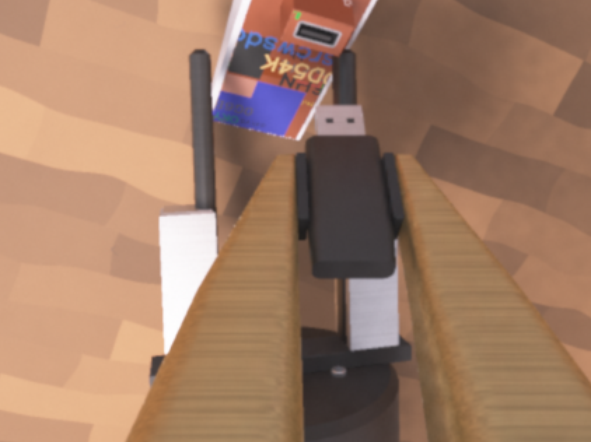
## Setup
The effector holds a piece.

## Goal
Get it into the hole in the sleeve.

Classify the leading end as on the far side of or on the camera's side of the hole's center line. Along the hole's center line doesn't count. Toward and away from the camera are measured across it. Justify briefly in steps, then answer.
Leading end at x=337, y=110, hole at x=317, y=34
Gap along the axis ≈ 30.3 mm
Pushed straight in, it lands at x=330, y=38
Its miss has a component of 5.9 px away from the camera
Scale that way ≈ 2.72 px/mm
Offset = 5.9 / 2.72 = 2.2 mm
So: far side

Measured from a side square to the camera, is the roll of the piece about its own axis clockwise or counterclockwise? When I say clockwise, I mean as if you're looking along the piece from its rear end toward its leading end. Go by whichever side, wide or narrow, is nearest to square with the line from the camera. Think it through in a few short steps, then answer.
Across its leading end, its midline runs from x=314, y=110 to x=360, y=110
Square to the camera, that would run from x=315, y=113 to x=360, y=108
So it's rolled about 9° clockwise
So: clockwise

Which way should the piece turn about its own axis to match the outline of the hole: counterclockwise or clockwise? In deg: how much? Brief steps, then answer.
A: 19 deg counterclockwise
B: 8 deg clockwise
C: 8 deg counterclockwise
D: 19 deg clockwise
Across its leading end, its midline runs from x=314, y=110 to x=360, y=110
Matched to the hole, that would run from x=316, y=105 to x=358, y=115
So it's rolled about 19° counterclockwise
So: D
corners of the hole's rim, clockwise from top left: x=300, y=22, x=339, y=33, x=333, y=46, x=295, y=35
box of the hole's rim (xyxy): [295, 22, 339, 46]
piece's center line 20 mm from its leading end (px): x=343, y=170
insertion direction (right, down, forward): [0.00, -0.77, 0.64]
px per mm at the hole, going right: 3.4
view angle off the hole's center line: 37 deg
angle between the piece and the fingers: 0 deg
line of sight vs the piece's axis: 46 deg
